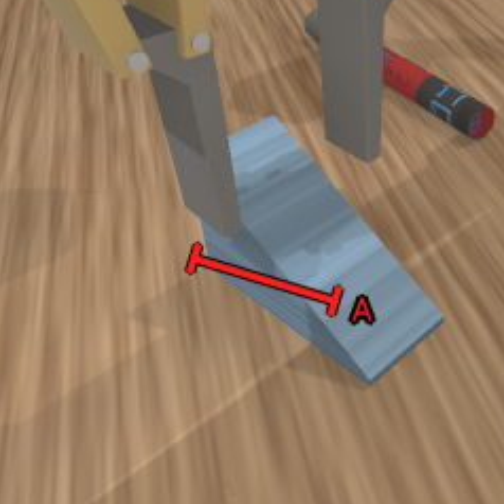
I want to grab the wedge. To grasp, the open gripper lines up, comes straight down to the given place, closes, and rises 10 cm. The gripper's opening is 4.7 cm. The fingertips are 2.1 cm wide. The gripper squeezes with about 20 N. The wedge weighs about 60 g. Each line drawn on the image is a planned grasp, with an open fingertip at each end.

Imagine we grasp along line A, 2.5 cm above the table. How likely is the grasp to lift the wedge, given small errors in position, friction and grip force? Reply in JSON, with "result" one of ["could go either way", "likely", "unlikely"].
{"result": "unlikely"}
